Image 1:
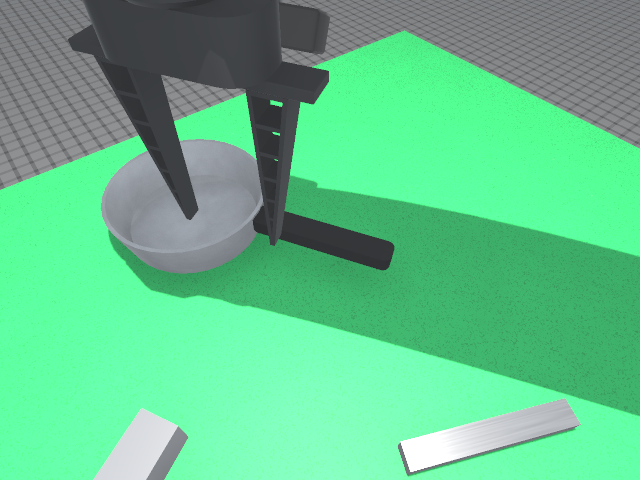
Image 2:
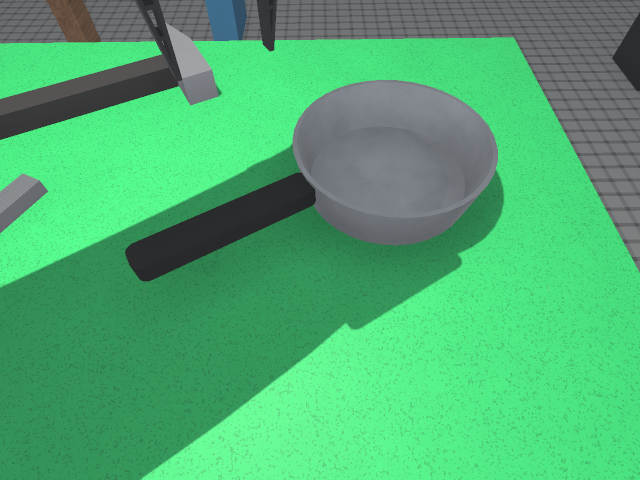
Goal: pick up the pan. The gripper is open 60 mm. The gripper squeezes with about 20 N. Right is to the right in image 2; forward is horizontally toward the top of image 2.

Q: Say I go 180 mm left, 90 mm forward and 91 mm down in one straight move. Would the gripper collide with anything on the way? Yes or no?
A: Yes
